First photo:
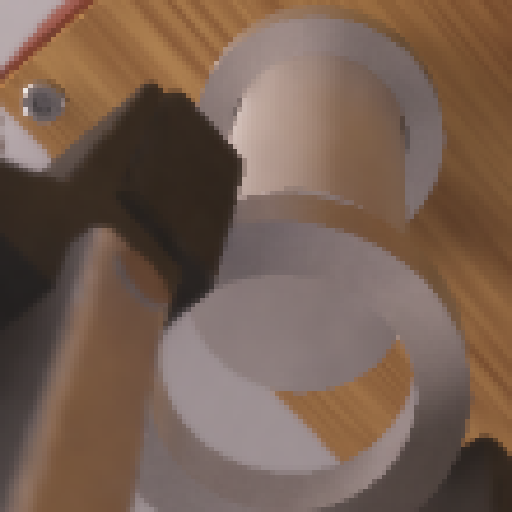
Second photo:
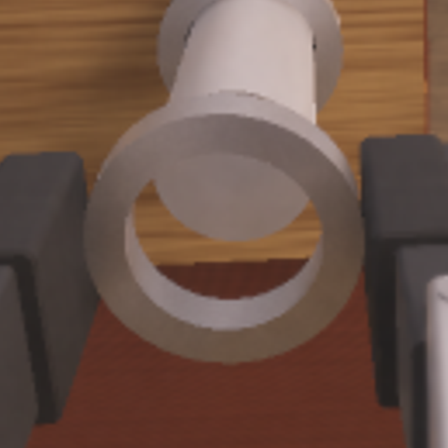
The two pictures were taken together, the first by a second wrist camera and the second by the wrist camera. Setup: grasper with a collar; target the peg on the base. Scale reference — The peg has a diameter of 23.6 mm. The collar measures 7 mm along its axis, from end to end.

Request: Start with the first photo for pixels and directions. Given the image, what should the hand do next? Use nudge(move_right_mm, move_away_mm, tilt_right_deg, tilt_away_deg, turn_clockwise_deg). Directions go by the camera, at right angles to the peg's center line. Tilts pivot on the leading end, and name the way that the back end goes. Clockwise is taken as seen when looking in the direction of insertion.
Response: nudge(0.1, -0.1, 0, 0, 0)

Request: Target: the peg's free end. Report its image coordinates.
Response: [298, 293]

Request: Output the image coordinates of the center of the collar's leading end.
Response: [287, 361]

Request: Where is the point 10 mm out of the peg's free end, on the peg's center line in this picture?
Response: [292, 333]

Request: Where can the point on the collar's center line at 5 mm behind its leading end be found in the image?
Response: [284, 385]

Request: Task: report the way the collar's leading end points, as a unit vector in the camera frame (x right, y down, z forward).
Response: [-0.01, -0.39, 0.92]

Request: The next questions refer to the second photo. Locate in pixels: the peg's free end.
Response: [234, 168]

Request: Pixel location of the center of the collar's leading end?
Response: [227, 217]

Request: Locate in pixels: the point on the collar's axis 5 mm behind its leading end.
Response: [225, 235]

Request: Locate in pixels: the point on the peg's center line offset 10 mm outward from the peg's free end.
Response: [230, 197]

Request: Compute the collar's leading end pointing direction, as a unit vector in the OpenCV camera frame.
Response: [-0.01, -0.39, 0.92]

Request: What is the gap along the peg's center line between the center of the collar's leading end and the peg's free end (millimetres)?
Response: 16.4

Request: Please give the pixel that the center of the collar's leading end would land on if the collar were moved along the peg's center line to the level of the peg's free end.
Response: [234, 167]

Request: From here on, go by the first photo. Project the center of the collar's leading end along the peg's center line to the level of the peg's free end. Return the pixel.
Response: [297, 294]
